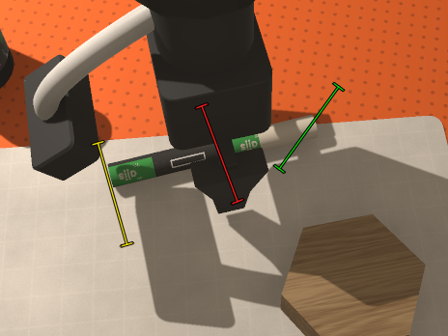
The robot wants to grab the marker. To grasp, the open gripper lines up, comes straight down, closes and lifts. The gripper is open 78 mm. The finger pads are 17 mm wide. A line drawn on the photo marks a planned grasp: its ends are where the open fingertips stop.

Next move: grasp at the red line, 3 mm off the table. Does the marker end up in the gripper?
Yes.
